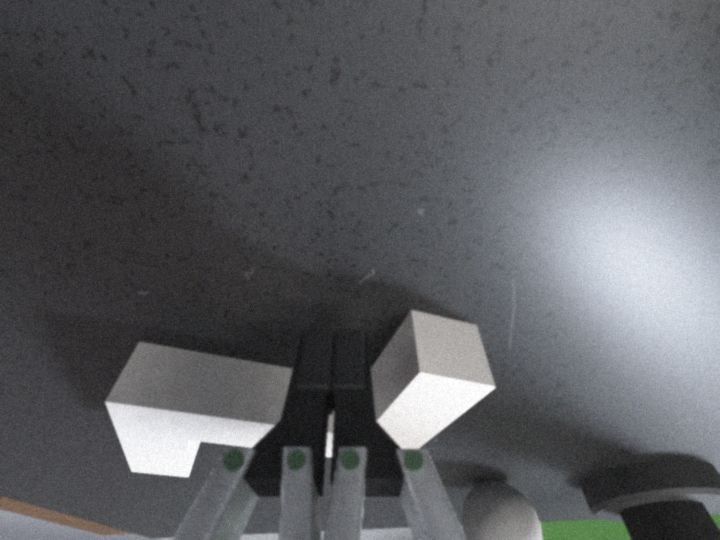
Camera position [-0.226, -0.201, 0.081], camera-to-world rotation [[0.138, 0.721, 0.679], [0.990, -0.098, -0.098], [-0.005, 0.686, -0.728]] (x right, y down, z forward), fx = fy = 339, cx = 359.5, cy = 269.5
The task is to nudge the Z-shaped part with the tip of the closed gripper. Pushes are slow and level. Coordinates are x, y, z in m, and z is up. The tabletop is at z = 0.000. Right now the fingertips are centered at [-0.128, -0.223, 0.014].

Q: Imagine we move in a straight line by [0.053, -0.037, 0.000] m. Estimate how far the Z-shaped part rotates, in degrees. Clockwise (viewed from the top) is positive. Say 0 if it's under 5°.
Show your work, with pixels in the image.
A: The push goes from [335, 345] to [278, 416].
In the image, it goes mostly down.
The center of mass is at [279, 408].
The push's line passes through the center of mass.
Pushing down, through the center of mass, slides it with almost no turn.
Answer: 0

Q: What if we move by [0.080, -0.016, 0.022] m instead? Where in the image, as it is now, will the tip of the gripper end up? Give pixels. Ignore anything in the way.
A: [331, 487]

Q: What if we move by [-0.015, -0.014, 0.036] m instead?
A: [257, 442]

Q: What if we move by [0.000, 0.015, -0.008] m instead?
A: [377, 324]
